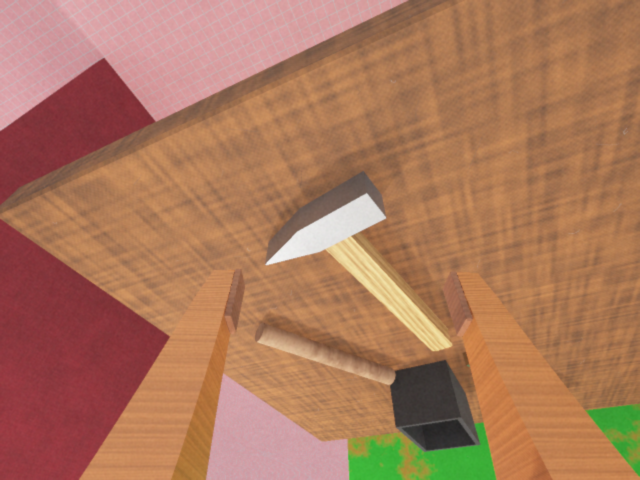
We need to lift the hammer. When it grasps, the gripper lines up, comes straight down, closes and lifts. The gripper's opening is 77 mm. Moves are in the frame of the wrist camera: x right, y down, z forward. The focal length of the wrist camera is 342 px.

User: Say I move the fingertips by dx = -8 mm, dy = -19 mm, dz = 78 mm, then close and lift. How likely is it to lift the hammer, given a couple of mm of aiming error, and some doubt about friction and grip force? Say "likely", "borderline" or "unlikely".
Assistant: likely

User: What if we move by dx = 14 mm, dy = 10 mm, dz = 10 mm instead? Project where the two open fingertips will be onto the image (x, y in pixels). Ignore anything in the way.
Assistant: (284, 299) and (471, 301)

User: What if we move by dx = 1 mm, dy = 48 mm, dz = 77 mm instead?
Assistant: (273, 343) and (401, 344)
